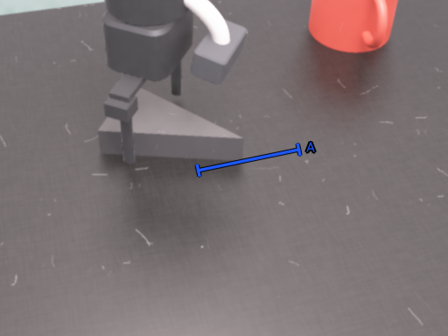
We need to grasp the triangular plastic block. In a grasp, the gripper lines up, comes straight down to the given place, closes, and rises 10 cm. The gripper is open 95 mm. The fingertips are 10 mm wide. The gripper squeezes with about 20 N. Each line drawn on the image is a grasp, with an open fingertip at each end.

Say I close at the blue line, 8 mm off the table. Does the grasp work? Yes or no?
No
